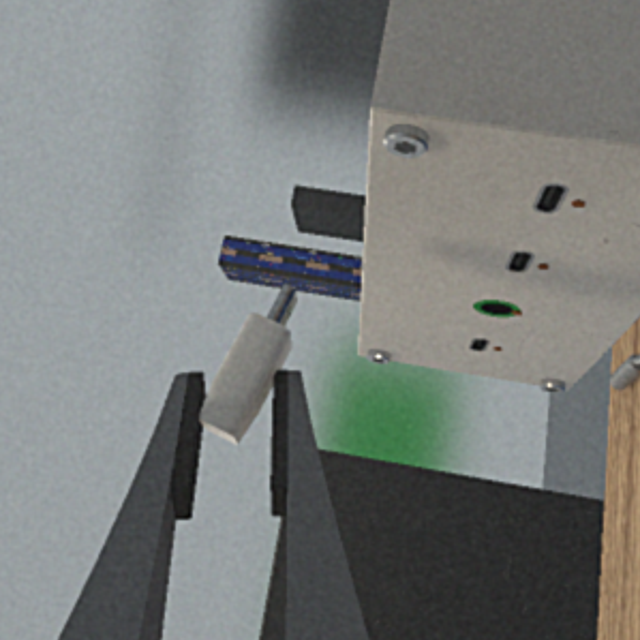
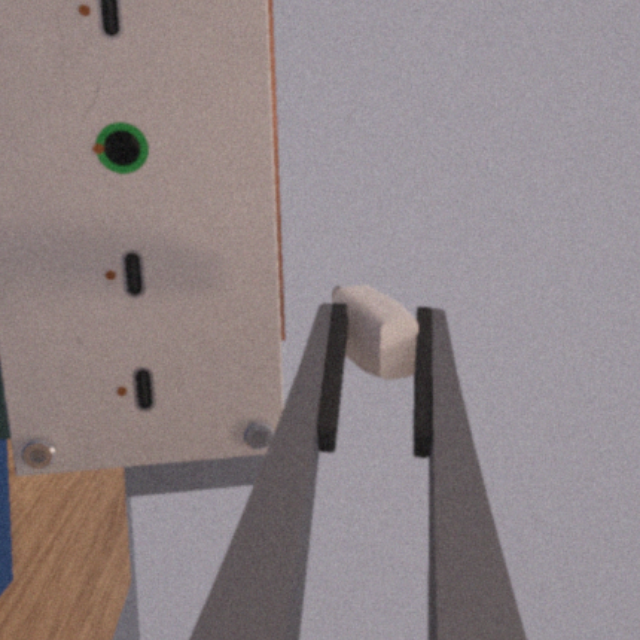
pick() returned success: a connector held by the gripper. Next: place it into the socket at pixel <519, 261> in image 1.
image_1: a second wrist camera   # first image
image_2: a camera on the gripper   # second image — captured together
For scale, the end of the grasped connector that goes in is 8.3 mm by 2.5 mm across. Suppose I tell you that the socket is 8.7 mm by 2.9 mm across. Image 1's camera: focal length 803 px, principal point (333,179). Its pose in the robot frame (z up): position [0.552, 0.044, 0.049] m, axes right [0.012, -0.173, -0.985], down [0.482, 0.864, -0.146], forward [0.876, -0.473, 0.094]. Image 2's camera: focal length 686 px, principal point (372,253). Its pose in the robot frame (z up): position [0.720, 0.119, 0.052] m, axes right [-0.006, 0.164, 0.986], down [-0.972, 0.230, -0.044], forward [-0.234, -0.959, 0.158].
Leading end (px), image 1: (291,292)

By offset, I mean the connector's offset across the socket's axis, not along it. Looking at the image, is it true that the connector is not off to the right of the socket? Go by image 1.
Yes
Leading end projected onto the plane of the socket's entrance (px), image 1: (306,218)
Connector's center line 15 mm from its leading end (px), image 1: (249,372)
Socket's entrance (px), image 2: (133,274)

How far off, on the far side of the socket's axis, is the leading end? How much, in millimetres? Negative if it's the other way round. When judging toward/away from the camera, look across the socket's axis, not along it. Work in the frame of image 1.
-5

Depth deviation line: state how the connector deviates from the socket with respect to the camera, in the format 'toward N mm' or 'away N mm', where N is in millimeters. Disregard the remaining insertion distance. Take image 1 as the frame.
toward 5 mm
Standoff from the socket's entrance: 14 mm

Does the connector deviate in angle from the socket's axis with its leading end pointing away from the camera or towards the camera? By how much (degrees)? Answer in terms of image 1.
1° towards

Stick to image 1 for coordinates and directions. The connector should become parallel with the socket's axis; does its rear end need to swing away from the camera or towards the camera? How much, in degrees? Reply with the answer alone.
1° towards

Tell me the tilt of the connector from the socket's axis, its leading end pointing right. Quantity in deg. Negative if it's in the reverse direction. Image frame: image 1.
+15

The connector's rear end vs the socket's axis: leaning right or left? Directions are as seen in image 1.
Left
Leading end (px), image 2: (337,306)
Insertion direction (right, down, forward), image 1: [0.17, -0.86, 0.47]
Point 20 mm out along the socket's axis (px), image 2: (113,304)
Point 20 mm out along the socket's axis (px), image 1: (511,370)
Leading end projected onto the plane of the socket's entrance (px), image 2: (329,285)
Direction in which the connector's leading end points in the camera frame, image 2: [-0.42, -0.19, 0.89]
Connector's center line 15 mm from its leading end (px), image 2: (370,329)
